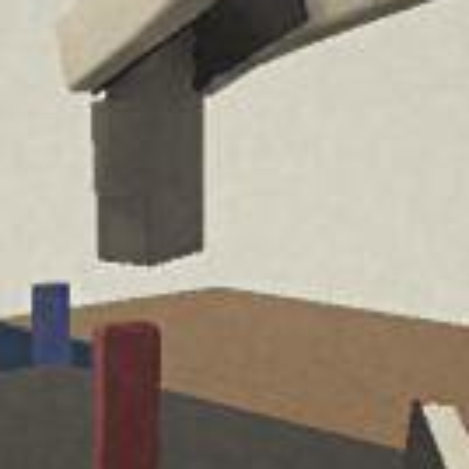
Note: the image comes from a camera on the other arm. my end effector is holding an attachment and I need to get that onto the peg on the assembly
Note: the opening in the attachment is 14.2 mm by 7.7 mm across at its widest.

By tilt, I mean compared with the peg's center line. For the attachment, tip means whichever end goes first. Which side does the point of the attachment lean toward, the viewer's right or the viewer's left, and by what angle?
The viewer's right, 2°
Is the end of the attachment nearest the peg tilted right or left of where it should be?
right
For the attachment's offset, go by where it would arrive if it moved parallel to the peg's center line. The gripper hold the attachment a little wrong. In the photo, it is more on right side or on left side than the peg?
Right side
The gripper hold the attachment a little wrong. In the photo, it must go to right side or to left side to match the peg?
Left side
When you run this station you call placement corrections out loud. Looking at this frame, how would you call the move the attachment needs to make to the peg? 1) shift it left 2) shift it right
1
